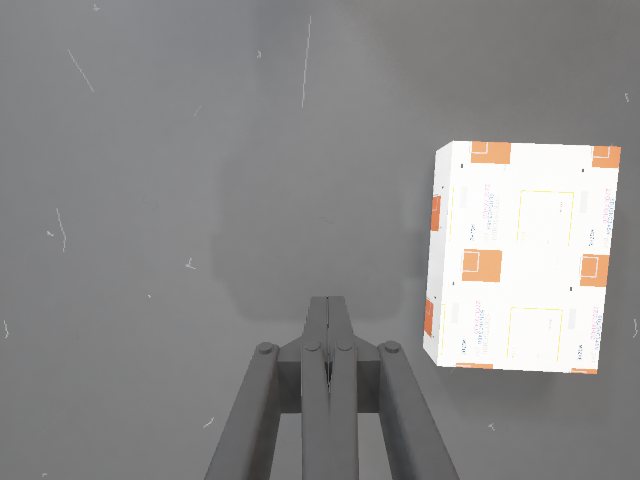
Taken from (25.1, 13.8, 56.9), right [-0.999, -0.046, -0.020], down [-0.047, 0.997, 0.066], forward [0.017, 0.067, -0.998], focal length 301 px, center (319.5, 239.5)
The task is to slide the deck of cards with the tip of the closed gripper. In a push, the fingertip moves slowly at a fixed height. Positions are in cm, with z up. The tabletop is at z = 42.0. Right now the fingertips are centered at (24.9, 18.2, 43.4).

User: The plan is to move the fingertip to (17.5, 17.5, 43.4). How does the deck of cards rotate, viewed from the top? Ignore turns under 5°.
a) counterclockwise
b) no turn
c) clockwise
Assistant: a

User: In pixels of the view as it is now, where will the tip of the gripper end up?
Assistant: (492, 307)

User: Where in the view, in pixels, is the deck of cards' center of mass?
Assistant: (512, 256)

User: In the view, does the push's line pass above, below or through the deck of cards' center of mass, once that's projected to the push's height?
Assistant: Below it
